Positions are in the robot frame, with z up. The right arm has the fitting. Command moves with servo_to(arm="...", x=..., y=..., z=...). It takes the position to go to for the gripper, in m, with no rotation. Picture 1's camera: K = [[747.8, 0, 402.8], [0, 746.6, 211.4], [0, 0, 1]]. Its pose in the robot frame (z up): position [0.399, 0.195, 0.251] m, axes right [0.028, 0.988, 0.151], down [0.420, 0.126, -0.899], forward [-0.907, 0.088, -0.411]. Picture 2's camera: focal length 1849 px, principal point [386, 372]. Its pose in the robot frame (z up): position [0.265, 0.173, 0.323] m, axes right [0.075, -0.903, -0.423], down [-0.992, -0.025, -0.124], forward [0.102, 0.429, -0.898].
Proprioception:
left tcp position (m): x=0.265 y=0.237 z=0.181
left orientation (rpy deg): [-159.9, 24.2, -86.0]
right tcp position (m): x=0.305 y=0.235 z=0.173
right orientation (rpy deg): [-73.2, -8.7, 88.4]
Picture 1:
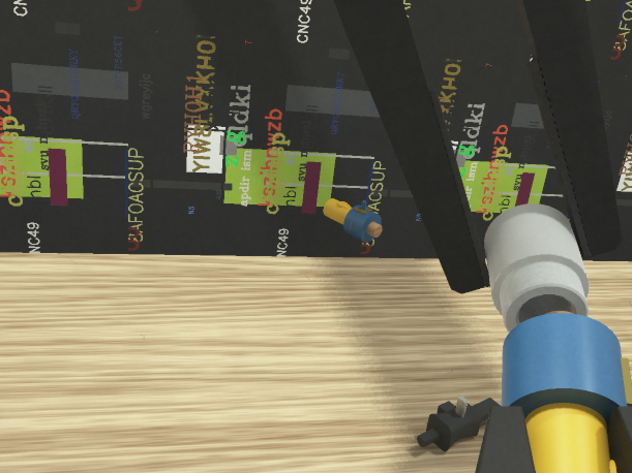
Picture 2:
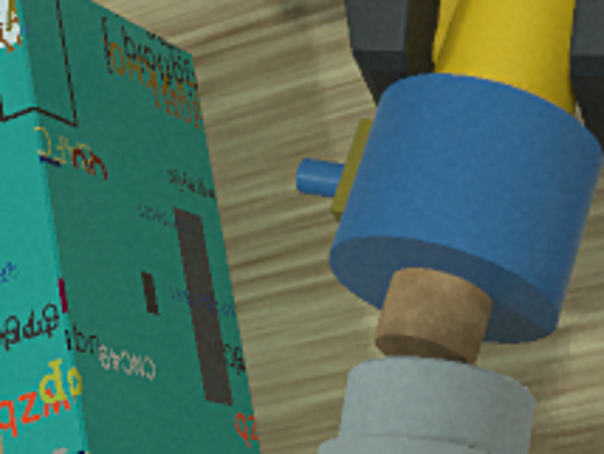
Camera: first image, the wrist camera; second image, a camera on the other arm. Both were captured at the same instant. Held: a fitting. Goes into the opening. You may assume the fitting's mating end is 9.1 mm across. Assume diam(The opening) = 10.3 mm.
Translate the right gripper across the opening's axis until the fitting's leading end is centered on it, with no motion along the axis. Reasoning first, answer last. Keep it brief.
Now at x=0.305 y=0.235 z=0.173
Move by x=0.000 y=-0.002 z=0.000
x: 0.305 + 0.000 = 0.305
y: 0.235 - 0.002 = 0.233
z: 0.173 + 0.000 = 0.173
=> servo_to(arm="right", x=0.305, y=0.233, z=0.173)
